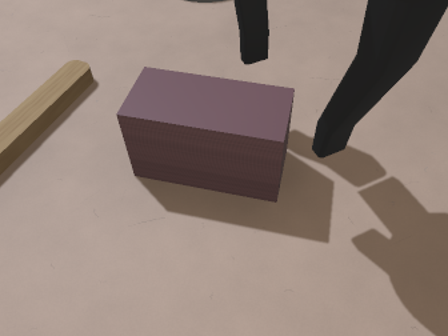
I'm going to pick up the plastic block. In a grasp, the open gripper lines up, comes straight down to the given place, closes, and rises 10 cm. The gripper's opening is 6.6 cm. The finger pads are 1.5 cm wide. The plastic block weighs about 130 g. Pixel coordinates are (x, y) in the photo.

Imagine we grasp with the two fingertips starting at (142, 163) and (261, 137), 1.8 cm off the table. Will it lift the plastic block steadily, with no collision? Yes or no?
No
